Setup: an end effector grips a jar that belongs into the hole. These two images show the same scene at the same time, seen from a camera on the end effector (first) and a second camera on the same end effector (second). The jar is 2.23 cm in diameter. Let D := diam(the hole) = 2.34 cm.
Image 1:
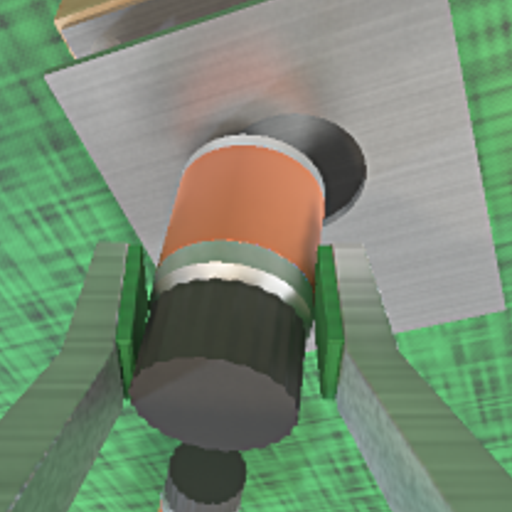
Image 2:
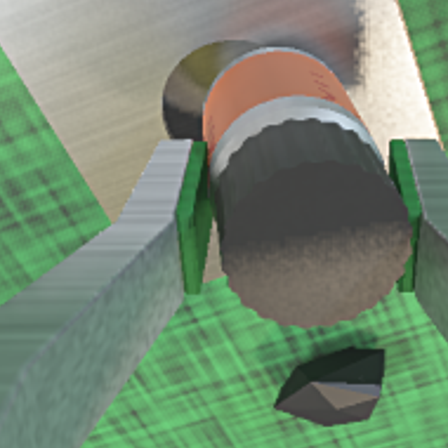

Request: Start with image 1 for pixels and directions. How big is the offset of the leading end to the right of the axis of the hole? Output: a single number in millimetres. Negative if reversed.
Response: -5.9

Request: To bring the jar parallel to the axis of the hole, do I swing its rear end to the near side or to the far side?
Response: near side

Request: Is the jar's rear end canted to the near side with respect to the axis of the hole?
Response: no

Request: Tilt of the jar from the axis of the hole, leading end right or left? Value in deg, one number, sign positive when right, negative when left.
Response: 7

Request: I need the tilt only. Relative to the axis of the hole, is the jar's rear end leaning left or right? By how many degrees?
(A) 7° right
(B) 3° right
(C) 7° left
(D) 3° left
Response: C

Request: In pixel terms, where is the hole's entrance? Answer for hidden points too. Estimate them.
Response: (291, 177)

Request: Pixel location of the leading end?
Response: (254, 183)

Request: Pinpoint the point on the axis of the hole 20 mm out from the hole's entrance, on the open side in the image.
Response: (295, 264)

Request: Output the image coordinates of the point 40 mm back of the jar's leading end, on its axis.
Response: (214, 399)

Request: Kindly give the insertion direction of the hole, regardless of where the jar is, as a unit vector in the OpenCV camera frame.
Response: [0.03, -0.70, 0.72]

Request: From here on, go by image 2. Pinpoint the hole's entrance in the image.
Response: (236, 112)

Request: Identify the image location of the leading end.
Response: (274, 114)

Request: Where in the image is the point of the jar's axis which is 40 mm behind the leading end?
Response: (316, 244)

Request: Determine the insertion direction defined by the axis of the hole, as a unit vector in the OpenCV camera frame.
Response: [-0.04, -0.55, 0.83]

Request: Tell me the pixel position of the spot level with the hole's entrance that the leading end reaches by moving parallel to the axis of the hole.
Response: (274, 110)

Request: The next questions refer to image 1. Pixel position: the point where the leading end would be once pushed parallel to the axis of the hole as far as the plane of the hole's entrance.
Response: (254, 177)

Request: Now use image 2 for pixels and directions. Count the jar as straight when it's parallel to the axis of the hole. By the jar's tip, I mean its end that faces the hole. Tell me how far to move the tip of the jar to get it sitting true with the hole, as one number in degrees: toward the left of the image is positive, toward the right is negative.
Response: -6°

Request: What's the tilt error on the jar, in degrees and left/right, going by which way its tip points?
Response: 6° left
